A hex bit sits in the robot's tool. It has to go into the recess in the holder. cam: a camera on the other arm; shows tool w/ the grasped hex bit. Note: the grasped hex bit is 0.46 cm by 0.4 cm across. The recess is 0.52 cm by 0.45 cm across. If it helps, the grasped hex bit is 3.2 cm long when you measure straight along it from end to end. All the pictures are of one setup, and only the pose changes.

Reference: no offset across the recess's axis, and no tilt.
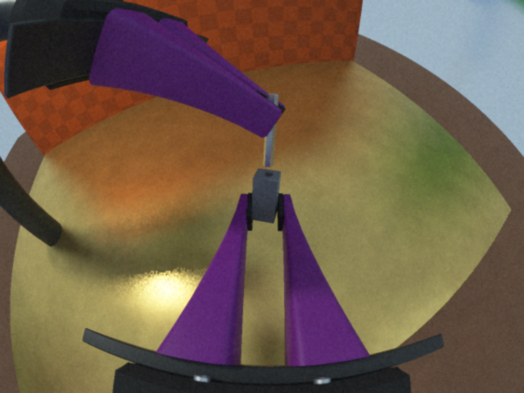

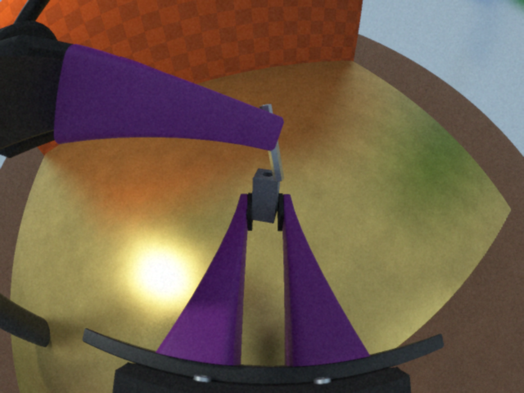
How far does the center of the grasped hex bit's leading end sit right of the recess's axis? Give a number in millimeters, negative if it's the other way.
5
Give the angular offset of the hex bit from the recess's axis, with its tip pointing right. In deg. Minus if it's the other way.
14
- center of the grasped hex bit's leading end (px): (279, 179)
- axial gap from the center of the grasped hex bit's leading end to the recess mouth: 1 mm

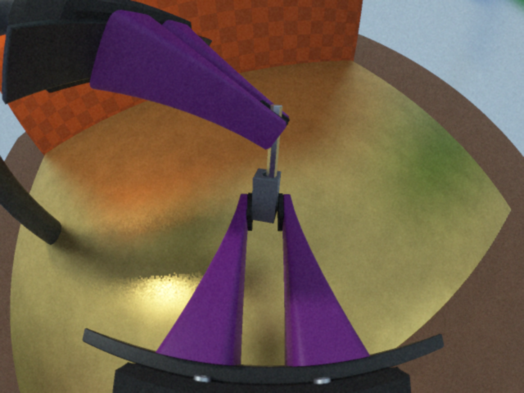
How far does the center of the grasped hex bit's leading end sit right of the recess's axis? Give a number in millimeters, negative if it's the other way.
2
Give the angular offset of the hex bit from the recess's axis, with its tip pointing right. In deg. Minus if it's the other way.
0
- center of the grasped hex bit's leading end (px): (271, 176)
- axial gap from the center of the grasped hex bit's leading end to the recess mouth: 0 mm

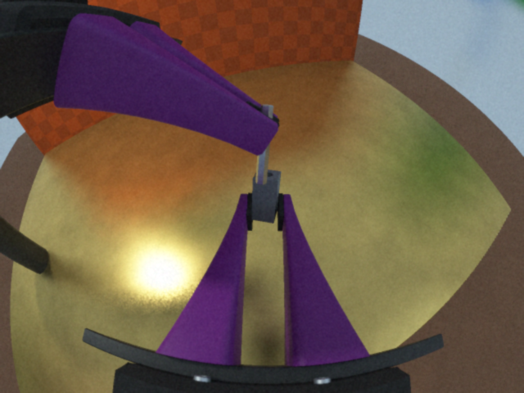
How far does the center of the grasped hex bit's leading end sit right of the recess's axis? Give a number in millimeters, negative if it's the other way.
-3
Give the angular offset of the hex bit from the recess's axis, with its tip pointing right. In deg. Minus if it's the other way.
-1
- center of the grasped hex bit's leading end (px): (261, 182)
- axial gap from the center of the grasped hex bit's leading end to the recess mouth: 1 mm

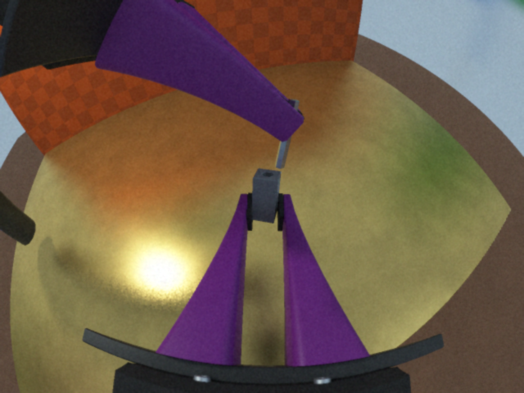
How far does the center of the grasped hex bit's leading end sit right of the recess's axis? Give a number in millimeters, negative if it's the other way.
5
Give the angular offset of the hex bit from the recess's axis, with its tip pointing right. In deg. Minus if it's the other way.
-7
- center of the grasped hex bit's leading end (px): (279, 166)
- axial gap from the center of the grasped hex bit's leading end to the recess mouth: 3 mm

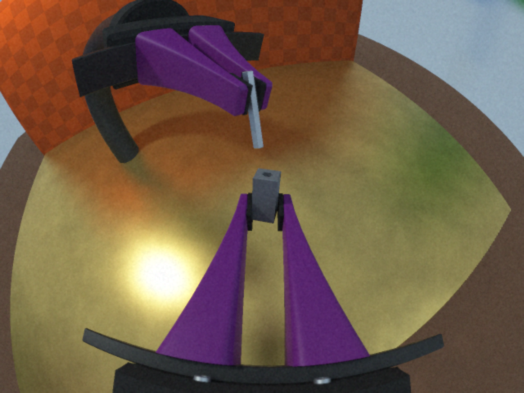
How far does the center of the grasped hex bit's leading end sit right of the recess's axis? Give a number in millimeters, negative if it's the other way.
-5
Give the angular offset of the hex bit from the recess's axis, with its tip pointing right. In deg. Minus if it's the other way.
10
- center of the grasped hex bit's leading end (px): (258, 147)
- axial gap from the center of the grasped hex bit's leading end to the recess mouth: 14 mm

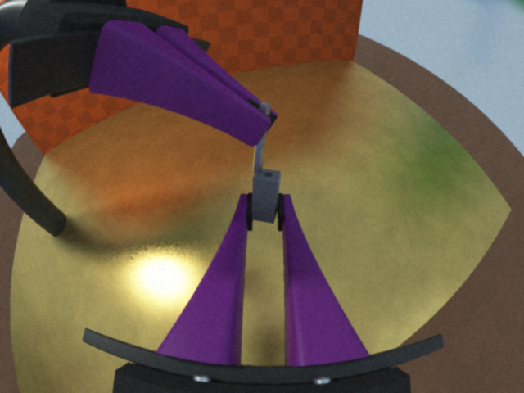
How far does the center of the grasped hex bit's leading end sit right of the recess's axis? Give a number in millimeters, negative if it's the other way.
-5
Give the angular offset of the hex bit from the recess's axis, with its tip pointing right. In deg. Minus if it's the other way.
-4
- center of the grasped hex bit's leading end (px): (257, 171)
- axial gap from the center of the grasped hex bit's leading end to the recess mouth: 1 mm

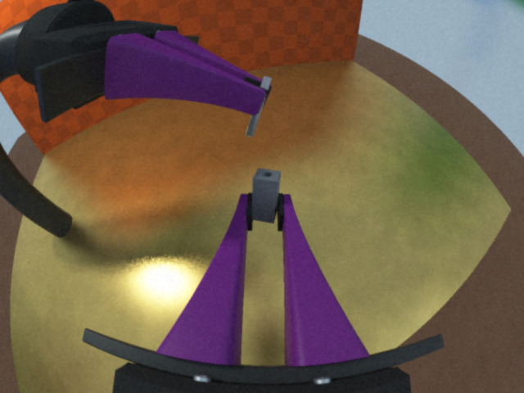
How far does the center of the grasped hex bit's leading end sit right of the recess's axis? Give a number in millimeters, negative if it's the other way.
-10
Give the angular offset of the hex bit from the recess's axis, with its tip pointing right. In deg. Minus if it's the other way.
-14
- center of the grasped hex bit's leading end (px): (249, 136)
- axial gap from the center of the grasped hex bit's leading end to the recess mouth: 12 mm
